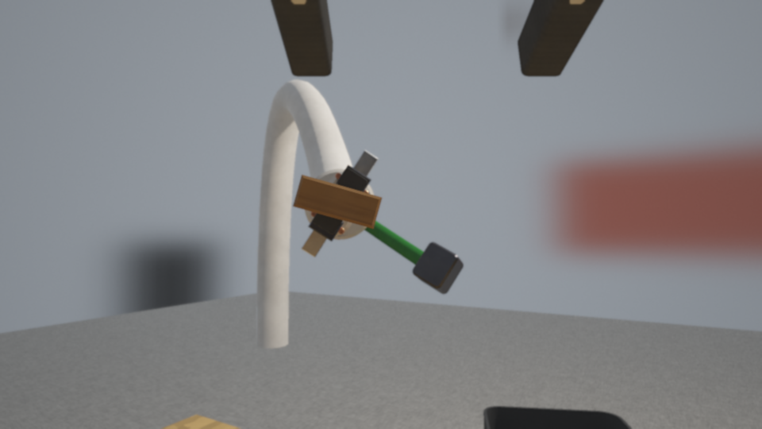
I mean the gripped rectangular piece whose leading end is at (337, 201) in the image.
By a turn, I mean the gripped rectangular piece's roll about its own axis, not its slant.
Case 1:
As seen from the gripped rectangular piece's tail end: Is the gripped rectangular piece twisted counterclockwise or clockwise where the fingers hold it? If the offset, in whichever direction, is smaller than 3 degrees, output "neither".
clockwise

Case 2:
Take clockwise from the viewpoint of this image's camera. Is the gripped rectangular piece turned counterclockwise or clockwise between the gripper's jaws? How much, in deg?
counterclockwise, 17.0 degrees

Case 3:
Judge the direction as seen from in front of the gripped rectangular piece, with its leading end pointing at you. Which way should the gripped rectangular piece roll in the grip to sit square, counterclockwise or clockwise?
clockwise

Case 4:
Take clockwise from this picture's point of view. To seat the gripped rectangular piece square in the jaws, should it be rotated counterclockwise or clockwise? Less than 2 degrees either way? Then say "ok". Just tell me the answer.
clockwise
